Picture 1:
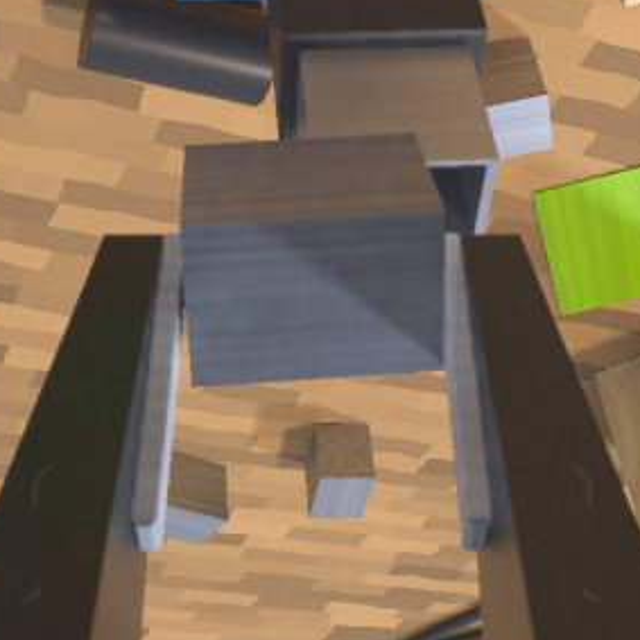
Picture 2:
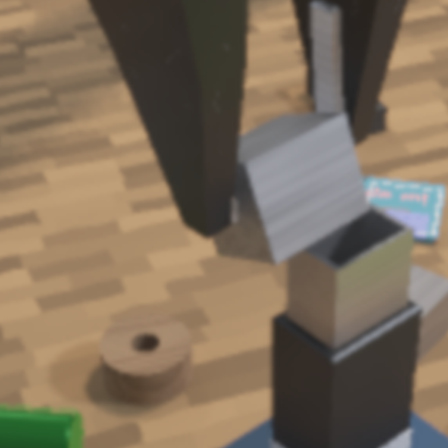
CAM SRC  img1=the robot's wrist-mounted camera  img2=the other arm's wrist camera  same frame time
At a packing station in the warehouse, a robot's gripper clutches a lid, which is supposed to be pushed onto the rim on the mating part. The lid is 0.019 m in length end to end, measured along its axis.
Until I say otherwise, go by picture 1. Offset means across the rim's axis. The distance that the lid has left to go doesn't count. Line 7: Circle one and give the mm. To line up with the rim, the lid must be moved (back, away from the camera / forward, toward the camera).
Back, away from the camera, 5 mm
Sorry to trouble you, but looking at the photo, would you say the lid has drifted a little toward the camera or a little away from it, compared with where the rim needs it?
toward
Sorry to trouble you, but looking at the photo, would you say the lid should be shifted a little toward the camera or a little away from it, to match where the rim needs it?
away
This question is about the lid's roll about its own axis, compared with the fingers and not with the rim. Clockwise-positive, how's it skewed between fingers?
-2°
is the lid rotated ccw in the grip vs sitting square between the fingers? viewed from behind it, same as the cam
yes
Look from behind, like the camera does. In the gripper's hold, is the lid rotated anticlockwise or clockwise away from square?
It's rotated anticlockwise by 2 degrees.
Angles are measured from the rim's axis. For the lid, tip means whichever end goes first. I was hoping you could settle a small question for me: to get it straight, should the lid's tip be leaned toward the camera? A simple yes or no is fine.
Yes
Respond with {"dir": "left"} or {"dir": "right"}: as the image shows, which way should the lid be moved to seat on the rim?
{"dir": "right"}
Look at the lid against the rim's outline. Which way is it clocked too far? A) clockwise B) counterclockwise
B
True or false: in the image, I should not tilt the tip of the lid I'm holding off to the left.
True
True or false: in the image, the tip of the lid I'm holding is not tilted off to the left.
False
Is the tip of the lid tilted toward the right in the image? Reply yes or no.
no
